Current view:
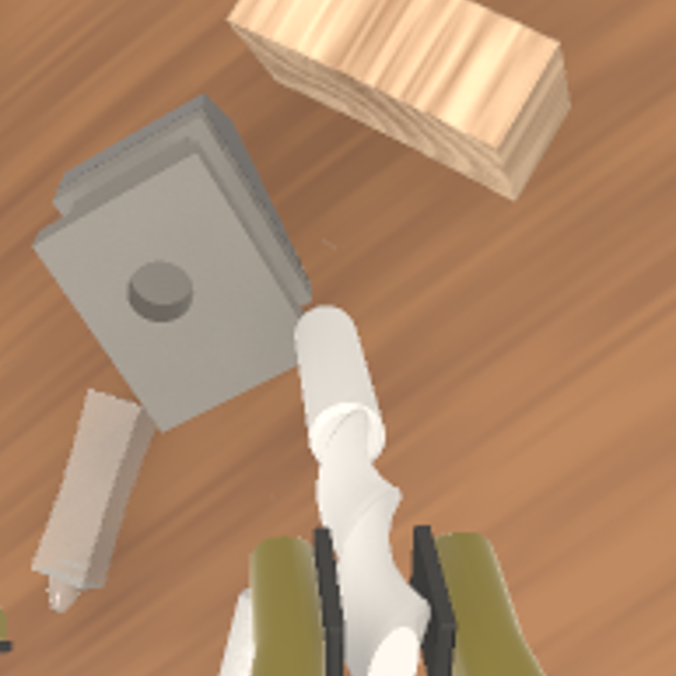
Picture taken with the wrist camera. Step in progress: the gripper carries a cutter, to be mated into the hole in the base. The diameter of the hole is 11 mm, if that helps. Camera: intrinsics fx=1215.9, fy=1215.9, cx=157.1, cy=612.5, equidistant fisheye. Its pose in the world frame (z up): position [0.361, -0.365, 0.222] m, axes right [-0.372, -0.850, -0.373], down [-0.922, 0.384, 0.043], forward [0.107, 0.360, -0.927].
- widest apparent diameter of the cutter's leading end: 49 px
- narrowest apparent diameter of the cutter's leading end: 46 px
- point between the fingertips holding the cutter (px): (370, 561)
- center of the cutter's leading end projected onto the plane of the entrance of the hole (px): (323, 324)
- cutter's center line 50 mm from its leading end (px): (352, 464)
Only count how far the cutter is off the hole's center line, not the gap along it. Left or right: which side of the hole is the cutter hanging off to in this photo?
right
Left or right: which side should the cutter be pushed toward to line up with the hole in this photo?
left
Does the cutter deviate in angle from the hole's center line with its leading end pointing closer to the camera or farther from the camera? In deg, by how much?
farther, 5°
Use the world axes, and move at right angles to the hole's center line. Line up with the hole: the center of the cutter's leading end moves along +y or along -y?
+y
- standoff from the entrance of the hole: 3.6 mm
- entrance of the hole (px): (160, 292)
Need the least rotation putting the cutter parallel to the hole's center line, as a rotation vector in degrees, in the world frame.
[-2, -4, -2]
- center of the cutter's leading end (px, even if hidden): (325, 333)
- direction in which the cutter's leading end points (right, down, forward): [0.05, -0.54, 0.84]
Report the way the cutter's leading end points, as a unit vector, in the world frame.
[0.57, 0.05, -0.82]
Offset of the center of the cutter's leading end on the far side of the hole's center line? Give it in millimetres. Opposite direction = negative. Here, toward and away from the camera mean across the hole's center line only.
5.7
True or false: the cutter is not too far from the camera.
False
